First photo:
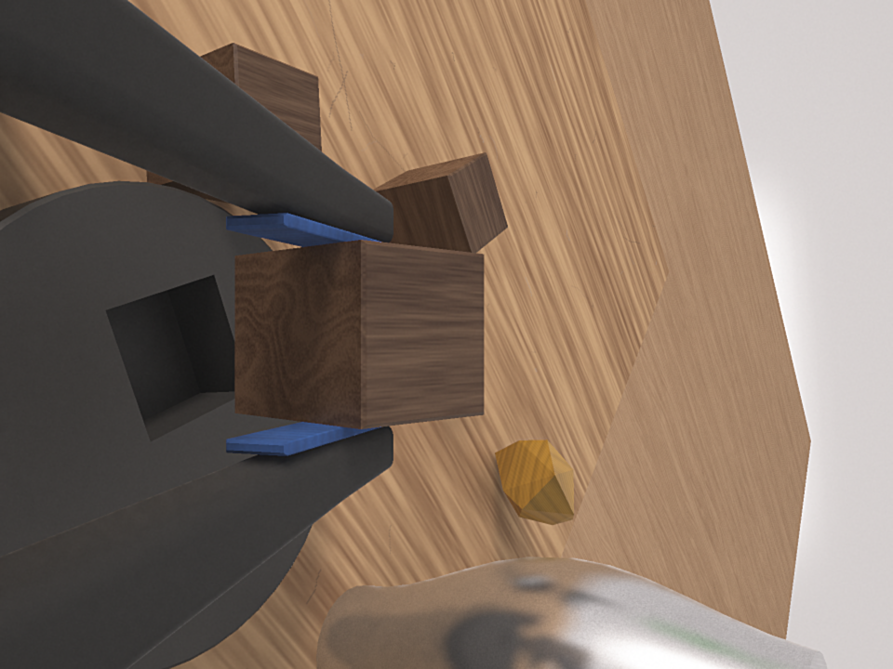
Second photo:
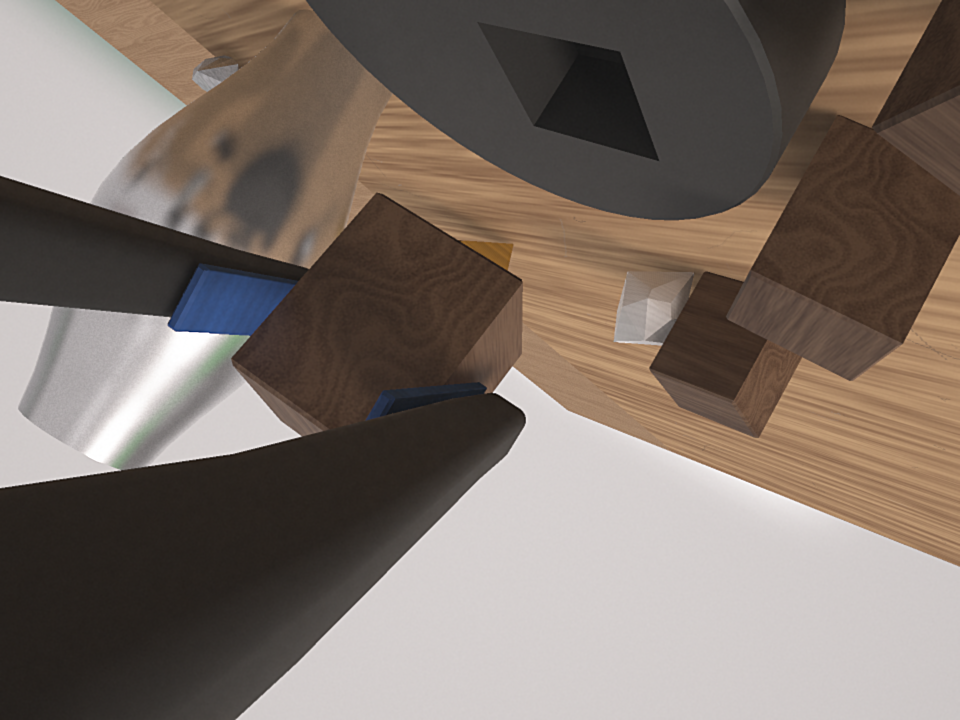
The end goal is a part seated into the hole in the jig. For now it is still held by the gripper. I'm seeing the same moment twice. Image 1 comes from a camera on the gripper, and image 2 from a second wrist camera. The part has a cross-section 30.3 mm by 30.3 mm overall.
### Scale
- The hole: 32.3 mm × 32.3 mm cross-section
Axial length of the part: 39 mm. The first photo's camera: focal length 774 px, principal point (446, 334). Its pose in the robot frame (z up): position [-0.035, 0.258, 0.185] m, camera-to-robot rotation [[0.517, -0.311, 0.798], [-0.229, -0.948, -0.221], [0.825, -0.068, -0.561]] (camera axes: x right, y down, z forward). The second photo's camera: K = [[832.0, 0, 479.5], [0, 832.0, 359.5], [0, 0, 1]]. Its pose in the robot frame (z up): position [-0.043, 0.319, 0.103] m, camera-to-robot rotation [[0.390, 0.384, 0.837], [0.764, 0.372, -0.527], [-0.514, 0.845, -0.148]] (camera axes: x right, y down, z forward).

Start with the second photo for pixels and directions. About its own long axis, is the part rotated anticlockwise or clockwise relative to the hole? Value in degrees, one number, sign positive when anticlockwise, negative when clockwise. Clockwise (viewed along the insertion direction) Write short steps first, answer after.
Across its leading end, its midline runs from (394, 236) to (521, 316)
Matched to the hole, that would run from (400, 250) to (517, 303)
So it's rolled about 18° clockwise
Final answer: -18
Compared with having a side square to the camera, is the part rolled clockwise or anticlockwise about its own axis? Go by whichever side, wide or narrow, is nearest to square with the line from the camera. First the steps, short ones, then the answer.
Across its leading end, its midline runs from (394, 236) to (521, 316)
Square to the camera, that would run from (394, 225) to (517, 325)
So it's rolled about 20° anticlockwise
Final answer: Anticlockwise
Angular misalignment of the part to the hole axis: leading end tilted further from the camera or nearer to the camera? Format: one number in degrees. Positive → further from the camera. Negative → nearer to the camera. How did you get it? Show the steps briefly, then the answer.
If it were straight, the part would be seen about 77° from end-on
It's seen about 70° from end-on
Its rear end leans 77 - 70 = 7° nearer to the camera, so its leading end points further from the camera
Final answer: 7
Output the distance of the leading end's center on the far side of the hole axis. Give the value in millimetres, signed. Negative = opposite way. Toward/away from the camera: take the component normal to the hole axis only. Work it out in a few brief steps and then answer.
The second photo: leading end at (456, 275), hole at (571, 93)
The first photo: leading end at (297, 334), hole at (183, 354)
Let g be the gap along the axis, d the offset away from the second photo's camera, and s the offset to the right in the second photo
s ≈ -0.2 mm
In the second photo it looks 37.4 mm out along the axis: 0.89 g + 0.45 d = 37.4
In the first photo it looks 22.5 mm out along the axis: 0.6 g + 0.74 d + 0.29 s = 22.5
Solving: g = 45.1 mm, d = -6.1 mm
Final answer: -6.1
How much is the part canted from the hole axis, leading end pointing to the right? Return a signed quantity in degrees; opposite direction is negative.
6
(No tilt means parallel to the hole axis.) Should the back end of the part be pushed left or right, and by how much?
Right, 6°
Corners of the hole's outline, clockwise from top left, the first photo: (105, 310), (214, 274), (249, 391), (150, 441)
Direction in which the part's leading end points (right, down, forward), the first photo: [-0.73, 0.00, 0.68]
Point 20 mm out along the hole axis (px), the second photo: (519, 175)
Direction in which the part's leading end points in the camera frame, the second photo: [0.58, -0.76, 0.28]
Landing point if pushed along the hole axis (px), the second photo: (578, 80)
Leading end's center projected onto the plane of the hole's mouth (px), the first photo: (163, 347)
